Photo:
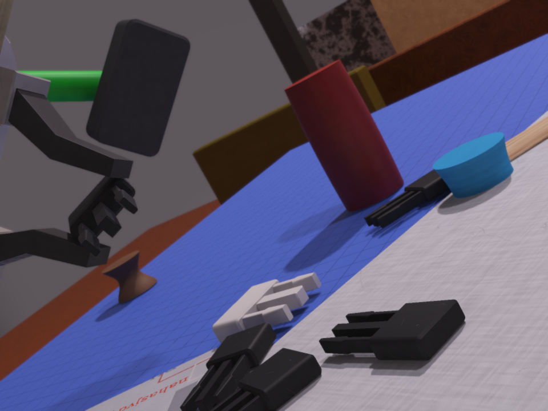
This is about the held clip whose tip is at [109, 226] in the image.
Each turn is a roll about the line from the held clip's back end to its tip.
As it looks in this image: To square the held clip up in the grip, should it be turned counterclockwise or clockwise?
Counterclockwise
